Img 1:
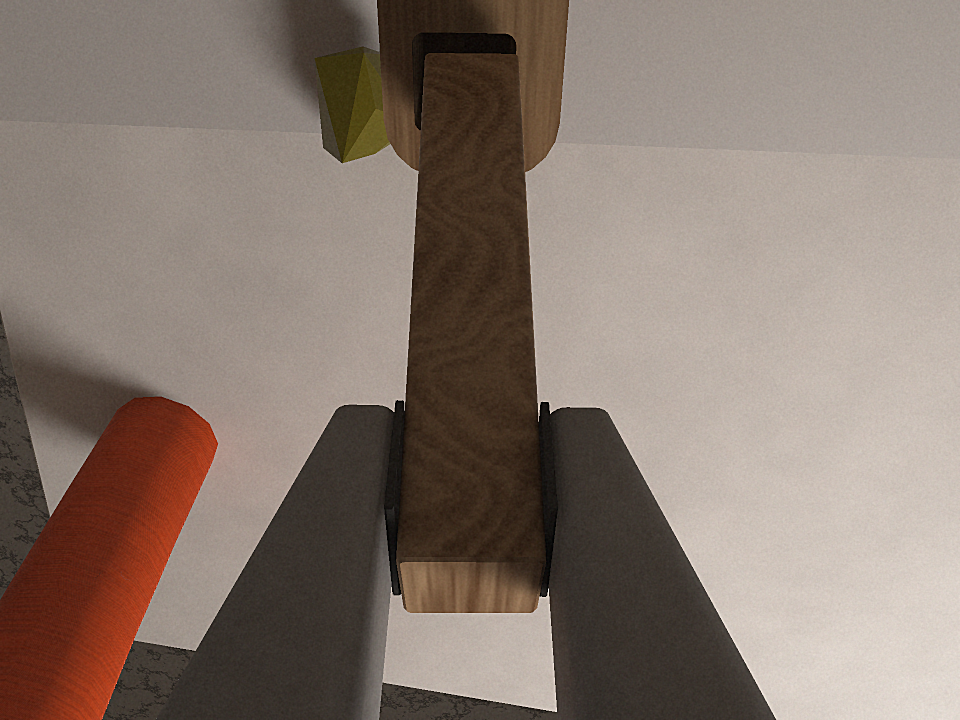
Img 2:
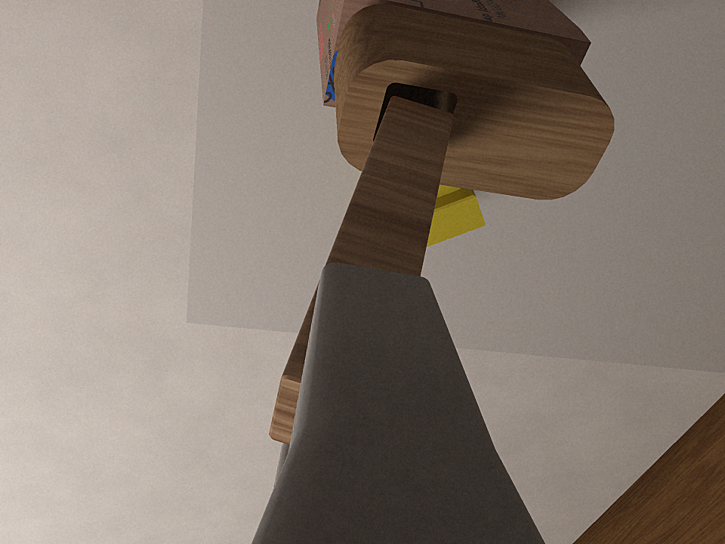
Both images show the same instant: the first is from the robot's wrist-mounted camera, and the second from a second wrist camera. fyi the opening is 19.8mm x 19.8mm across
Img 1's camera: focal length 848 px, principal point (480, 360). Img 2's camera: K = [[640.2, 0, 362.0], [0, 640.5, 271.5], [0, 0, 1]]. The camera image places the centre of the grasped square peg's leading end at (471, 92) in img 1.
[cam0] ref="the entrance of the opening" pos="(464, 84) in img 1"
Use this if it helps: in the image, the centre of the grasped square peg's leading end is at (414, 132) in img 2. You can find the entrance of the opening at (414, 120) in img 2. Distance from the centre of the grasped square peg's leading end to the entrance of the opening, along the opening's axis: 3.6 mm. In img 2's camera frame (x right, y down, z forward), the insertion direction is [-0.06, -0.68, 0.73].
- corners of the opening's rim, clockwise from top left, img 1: (411, 32), (516, 33), (512, 133), (414, 132)
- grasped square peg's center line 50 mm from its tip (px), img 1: (471, 289)
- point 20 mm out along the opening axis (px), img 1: (462, 126)
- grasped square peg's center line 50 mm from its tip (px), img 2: (381, 241)
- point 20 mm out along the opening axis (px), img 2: (424, 160)
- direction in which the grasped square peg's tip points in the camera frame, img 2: [0.20, -0.63, 0.75]
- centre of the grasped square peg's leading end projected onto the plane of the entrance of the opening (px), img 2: (412, 125)
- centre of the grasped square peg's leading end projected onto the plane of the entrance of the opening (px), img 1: (471, 85)
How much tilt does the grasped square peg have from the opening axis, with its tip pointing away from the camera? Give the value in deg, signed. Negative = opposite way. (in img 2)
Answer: 7
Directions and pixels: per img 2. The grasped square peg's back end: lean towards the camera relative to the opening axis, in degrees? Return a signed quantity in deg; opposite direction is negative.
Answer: 7
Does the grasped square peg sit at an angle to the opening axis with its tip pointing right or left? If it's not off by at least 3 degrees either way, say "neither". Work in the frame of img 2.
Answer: right
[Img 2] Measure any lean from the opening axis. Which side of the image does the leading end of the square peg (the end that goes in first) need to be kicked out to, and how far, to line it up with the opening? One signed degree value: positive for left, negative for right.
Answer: 14°
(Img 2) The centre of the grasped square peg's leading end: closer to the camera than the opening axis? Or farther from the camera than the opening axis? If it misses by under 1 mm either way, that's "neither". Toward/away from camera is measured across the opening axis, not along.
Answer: farther
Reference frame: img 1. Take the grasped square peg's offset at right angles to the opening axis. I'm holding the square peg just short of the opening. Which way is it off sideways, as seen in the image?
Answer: Right.
